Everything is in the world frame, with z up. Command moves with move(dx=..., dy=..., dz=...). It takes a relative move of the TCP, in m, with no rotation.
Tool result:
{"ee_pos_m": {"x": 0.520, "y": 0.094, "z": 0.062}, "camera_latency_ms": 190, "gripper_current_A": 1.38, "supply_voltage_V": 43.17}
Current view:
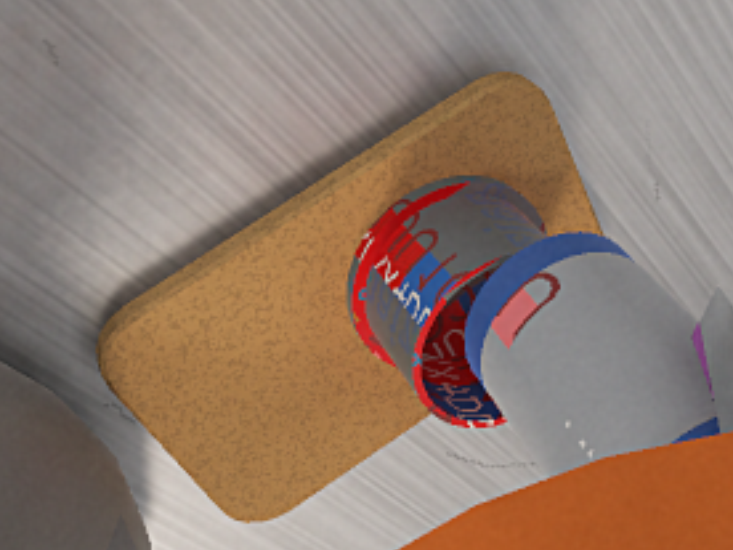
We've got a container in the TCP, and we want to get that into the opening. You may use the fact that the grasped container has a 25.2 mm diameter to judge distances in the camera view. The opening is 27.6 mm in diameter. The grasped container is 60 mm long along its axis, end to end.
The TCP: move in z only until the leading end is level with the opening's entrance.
move(dx=0.000, dy=0.000, dz=-0.010)
